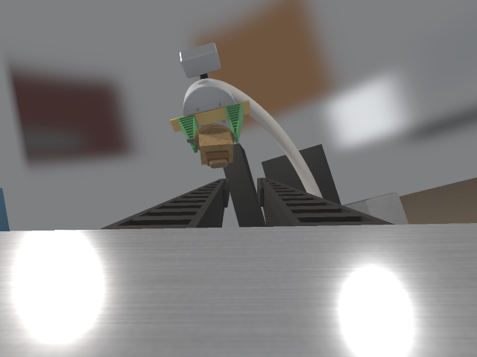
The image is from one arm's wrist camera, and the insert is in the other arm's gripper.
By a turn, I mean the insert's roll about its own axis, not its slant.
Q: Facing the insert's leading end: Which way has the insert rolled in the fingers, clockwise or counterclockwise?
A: Clockwise
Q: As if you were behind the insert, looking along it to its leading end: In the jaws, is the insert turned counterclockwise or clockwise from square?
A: Counterclockwise
